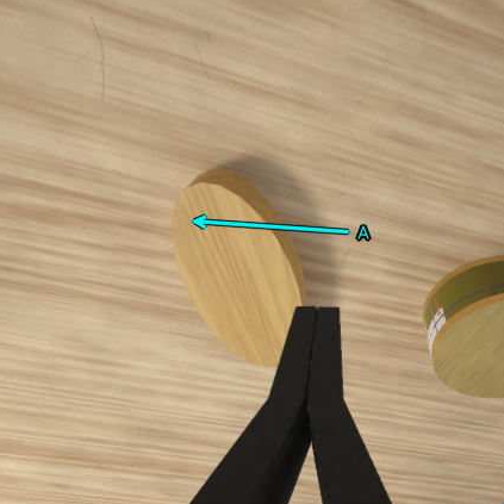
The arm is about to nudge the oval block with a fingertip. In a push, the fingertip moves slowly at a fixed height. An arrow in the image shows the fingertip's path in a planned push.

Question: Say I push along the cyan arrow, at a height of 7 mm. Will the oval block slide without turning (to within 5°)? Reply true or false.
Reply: false
